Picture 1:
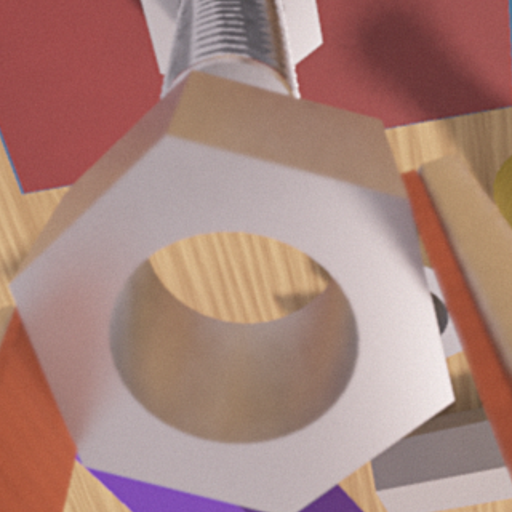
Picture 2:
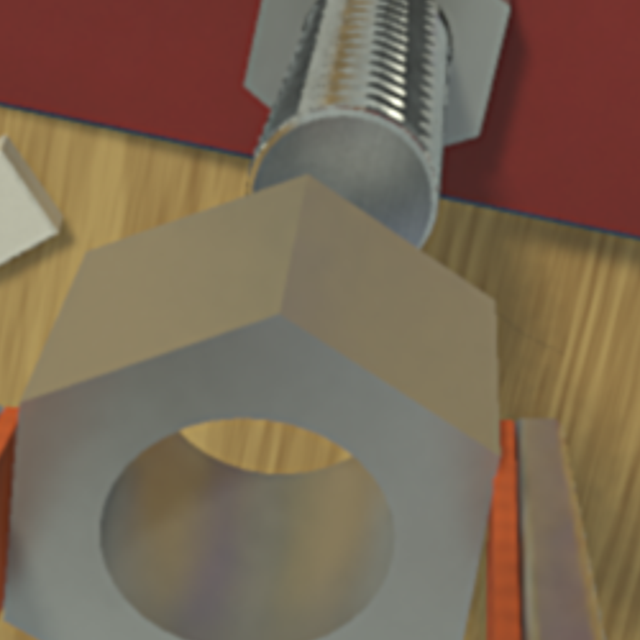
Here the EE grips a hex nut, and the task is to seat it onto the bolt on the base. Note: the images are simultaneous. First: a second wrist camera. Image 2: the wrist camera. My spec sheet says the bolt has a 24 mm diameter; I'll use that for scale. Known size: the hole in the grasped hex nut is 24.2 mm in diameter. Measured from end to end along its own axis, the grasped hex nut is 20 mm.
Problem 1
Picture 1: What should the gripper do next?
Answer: Swing the hex nut's tail end 3° right and 6° farther from the camera, pivoting on its leading end. Move the hex nut 1.8 mm left and 2.0 mm farther from the camera. Then push it straight on.
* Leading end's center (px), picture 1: (243, 238)
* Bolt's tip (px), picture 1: (230, 123)
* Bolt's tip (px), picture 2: (341, 200)
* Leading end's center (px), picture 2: (280, 372)
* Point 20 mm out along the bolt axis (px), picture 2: (323, 284)
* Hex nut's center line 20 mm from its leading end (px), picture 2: (248, 535)
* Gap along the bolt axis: 34.6 mm
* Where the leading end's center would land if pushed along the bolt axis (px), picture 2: (321, 209)
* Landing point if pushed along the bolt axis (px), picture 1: (241, 112)
